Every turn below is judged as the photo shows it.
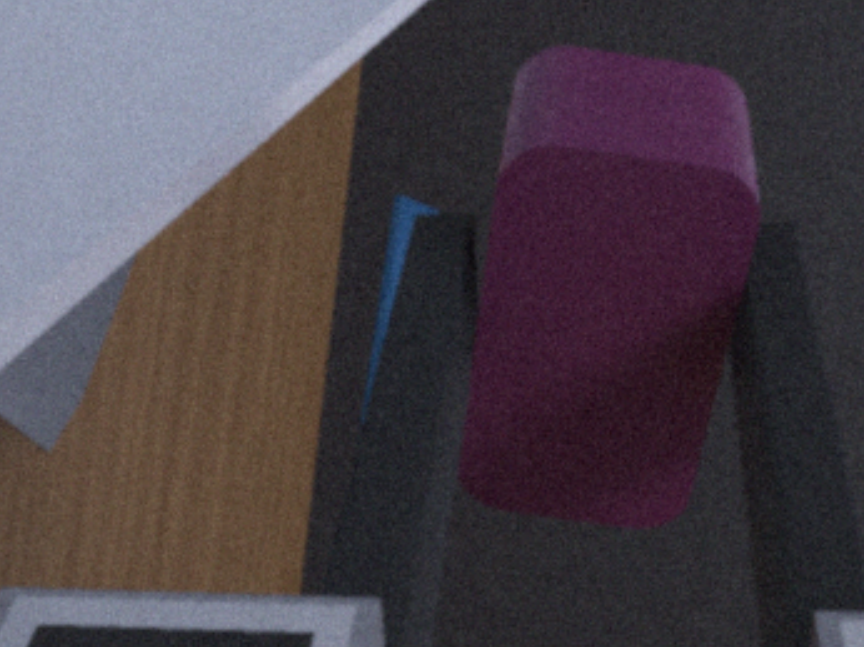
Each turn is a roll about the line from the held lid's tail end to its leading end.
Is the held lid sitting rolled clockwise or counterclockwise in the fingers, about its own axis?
Clockwise
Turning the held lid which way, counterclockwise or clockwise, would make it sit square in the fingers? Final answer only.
Counterclockwise
